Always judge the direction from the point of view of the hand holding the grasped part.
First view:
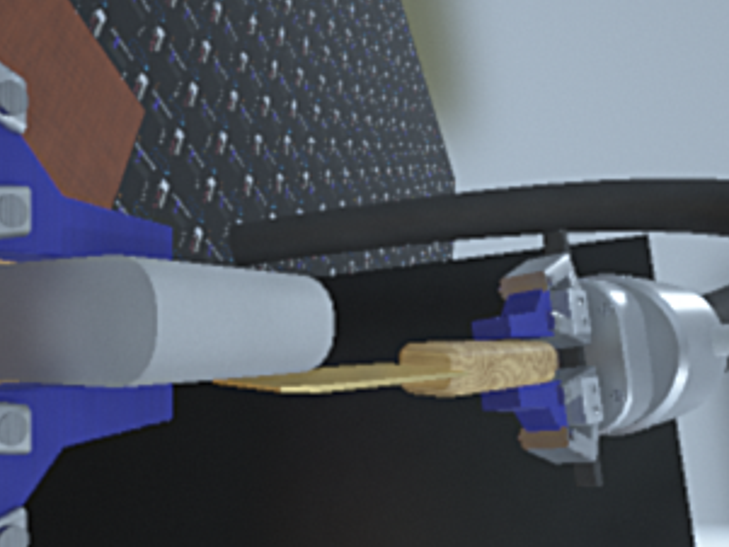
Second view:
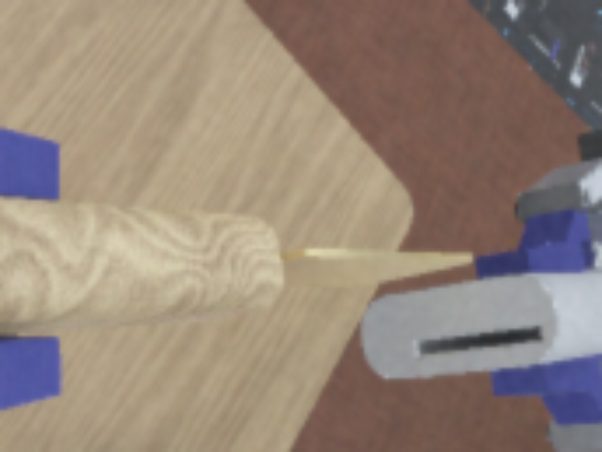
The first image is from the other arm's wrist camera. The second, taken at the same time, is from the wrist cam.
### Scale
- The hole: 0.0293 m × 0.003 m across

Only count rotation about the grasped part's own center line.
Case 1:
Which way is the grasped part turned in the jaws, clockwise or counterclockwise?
counterclockwise
